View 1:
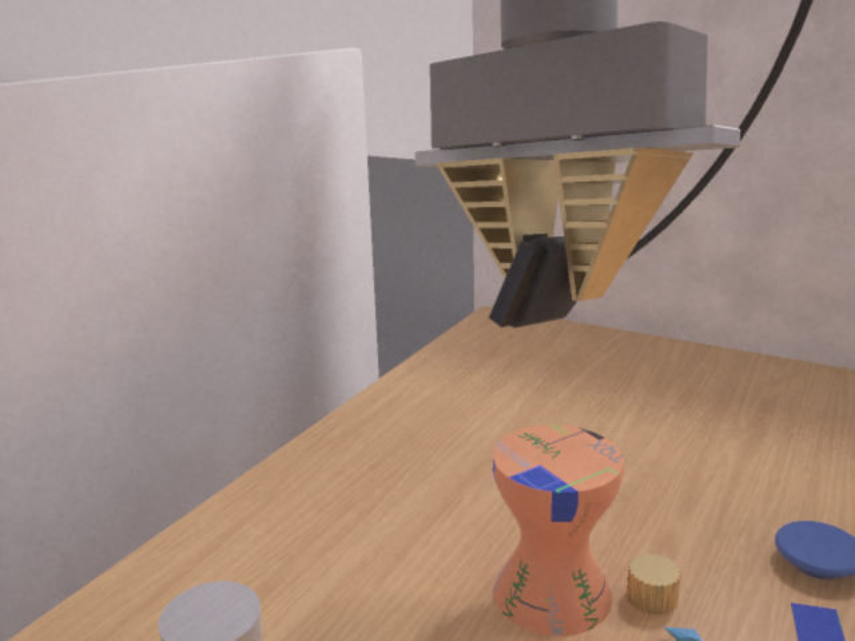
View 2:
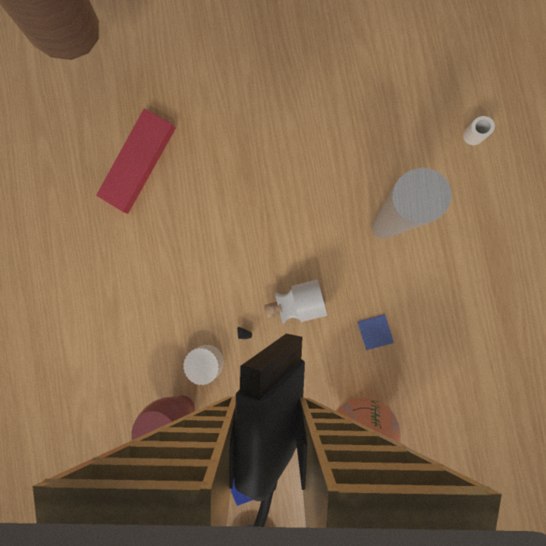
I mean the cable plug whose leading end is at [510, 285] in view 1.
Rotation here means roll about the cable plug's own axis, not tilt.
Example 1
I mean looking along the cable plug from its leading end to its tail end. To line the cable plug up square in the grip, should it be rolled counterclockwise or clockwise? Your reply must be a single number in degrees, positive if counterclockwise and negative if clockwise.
28
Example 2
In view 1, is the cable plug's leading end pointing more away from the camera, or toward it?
Toward
